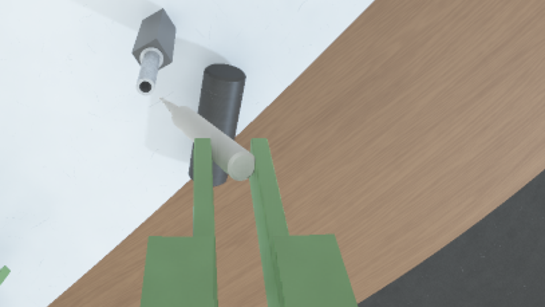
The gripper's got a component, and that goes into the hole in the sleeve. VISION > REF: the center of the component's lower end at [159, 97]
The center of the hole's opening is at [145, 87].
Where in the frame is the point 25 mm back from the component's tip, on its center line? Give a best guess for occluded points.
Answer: [172, 108]

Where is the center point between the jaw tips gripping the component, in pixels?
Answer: [230, 157]

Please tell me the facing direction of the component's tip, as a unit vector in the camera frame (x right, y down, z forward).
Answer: [-0.29, -0.12, 0.95]

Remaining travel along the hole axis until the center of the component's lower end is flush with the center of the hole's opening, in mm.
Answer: 12 mm

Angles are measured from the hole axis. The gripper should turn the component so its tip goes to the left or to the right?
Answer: So the tip goes to the right.

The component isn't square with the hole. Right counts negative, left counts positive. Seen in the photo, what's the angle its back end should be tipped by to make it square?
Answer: 14°

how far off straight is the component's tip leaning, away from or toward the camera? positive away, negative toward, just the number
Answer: +16°

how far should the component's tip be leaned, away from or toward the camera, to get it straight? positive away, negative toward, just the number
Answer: -16°
